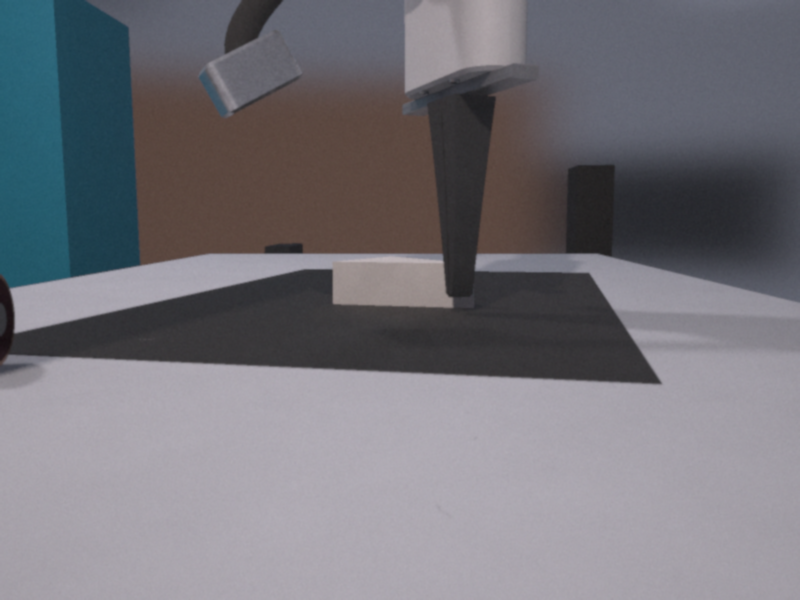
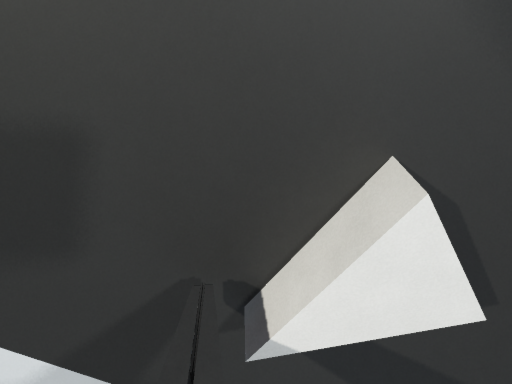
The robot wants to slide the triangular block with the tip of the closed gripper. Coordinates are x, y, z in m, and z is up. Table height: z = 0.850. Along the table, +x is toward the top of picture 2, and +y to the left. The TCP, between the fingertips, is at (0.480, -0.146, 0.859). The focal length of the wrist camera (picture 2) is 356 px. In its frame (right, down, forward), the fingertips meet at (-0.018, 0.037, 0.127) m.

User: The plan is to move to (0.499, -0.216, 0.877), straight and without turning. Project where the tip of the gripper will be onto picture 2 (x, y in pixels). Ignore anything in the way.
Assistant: (434, 284)

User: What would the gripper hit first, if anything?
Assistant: The triangular block
